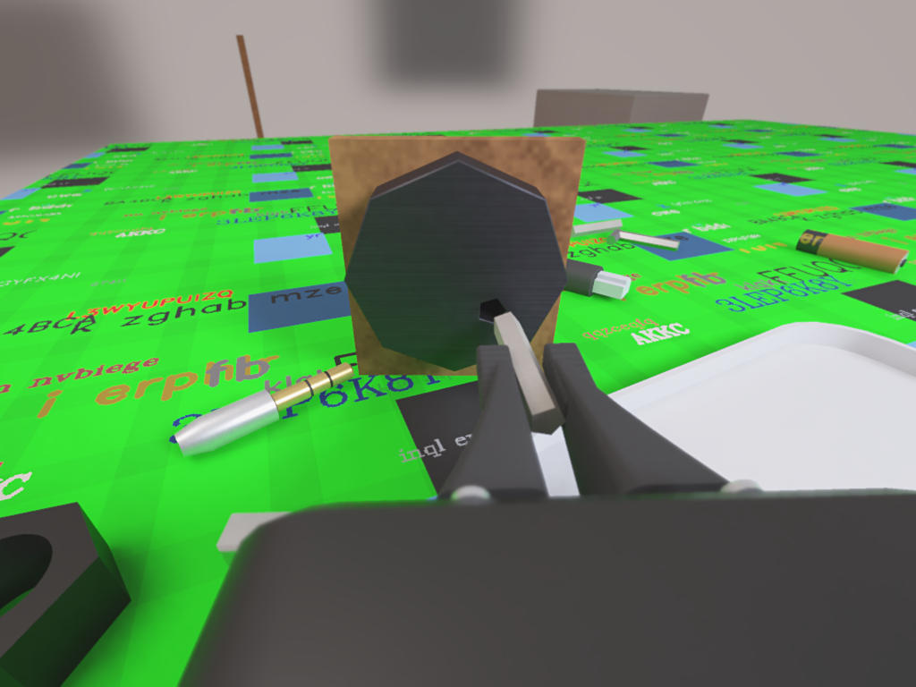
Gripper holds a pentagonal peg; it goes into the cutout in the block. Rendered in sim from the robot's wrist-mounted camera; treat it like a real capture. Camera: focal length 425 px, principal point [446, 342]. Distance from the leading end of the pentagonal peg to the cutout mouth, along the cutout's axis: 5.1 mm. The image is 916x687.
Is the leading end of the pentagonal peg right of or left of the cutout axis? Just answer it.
Right
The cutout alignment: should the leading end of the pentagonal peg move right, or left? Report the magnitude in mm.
Left, 3.3 mm
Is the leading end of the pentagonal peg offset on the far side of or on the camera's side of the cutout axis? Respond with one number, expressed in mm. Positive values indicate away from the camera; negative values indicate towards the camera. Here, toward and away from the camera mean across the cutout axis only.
2.5
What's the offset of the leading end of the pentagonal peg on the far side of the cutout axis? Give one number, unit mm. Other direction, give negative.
2.5
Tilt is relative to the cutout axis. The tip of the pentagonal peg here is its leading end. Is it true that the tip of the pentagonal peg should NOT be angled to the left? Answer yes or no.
yes
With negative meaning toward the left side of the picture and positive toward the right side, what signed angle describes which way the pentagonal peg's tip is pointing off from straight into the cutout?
-5°
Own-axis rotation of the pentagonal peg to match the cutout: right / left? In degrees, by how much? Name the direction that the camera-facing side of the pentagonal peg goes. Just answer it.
Right, 2 degrees
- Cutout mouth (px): [491, 311]
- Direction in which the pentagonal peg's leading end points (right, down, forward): [-0.09, -0.53, 0.84]
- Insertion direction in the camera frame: [0.00, -0.53, 0.85]
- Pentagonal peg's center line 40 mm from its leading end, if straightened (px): [527, 413]
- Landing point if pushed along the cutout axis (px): [503, 315]
